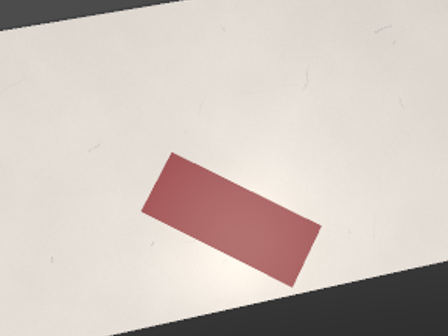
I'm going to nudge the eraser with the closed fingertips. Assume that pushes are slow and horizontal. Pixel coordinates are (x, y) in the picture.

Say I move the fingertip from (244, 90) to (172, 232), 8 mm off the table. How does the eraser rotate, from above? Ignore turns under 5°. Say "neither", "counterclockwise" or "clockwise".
counterclockwise
